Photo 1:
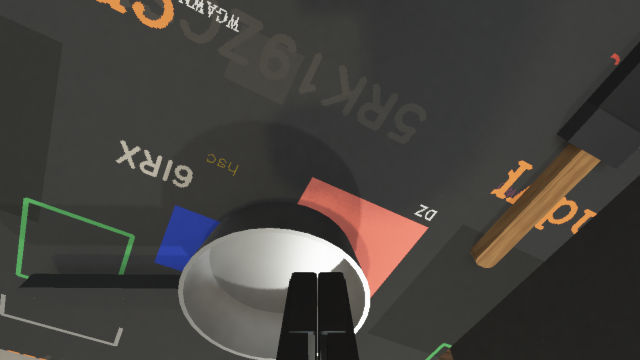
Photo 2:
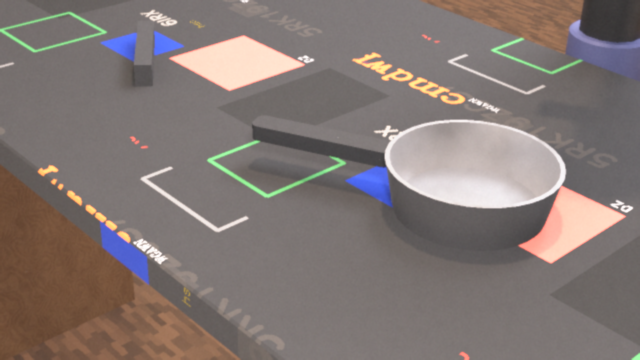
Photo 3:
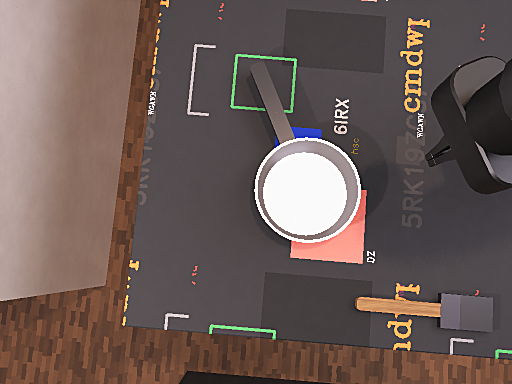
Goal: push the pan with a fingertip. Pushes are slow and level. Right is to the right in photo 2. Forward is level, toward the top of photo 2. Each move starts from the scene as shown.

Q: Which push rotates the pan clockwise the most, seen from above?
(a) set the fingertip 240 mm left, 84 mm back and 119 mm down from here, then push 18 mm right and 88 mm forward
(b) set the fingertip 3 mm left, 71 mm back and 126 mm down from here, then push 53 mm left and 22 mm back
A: (a)

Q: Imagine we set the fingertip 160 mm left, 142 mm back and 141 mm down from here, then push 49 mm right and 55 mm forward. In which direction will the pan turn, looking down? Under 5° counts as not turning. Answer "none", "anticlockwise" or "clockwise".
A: clockwise

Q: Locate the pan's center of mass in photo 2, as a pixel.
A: (459, 188)
